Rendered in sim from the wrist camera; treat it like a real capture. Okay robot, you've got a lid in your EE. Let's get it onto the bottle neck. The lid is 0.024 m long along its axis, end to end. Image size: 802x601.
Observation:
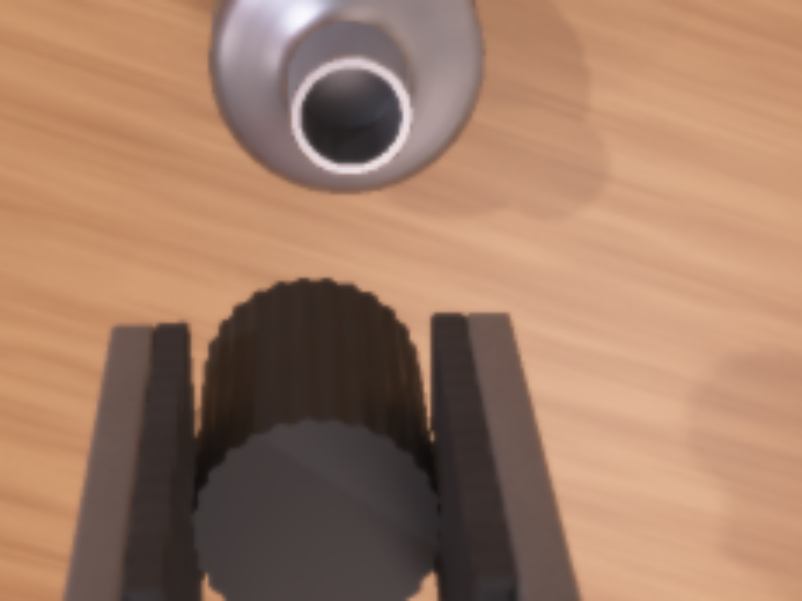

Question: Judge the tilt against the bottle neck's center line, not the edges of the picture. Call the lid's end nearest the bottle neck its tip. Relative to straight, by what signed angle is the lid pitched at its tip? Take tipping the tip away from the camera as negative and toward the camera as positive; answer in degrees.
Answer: -3°
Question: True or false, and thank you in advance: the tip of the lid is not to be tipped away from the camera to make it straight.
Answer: True
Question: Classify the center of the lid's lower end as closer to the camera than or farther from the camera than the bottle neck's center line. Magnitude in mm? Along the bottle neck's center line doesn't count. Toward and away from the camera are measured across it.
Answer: farther, 6.7 mm
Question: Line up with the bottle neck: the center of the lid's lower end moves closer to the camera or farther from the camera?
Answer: closer
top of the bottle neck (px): (351, 117)
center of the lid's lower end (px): (312, 378)
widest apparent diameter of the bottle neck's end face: 125 px
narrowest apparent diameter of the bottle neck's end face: 119 px
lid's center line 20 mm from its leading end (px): (316, 506)
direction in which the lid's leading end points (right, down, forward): [-0.01, -0.49, 0.87]
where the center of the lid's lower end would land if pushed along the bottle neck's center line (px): (306, 190)
